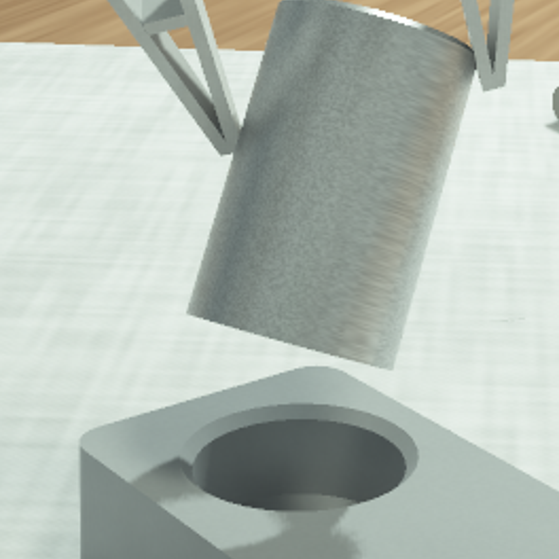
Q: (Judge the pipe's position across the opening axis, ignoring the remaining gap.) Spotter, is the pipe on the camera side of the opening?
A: Yes
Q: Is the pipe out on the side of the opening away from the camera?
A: No
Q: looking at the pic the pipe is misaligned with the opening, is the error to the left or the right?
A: to the left
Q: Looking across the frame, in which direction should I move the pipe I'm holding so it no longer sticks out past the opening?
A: To the right.
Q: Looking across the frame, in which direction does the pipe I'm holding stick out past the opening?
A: To the left.
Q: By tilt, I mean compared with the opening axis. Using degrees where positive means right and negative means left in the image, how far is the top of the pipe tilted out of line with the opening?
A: 15°
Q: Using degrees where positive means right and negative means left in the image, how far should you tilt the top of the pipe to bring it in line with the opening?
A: -15°
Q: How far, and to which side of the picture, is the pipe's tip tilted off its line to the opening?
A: 15° to the left
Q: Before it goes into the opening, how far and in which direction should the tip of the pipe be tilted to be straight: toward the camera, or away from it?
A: 22° away from the camera
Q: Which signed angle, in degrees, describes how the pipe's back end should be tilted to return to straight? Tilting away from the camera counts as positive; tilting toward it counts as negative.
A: -22°
